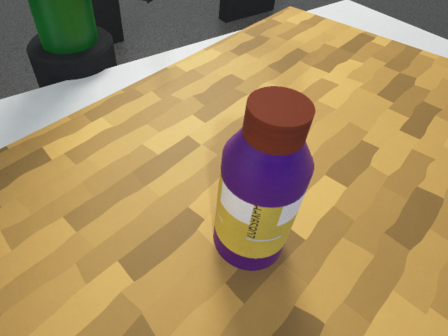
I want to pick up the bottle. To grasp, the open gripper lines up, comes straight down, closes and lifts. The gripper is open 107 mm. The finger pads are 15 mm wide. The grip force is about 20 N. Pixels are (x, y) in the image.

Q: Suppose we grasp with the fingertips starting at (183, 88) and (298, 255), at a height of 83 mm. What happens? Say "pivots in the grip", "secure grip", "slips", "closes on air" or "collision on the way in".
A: slips
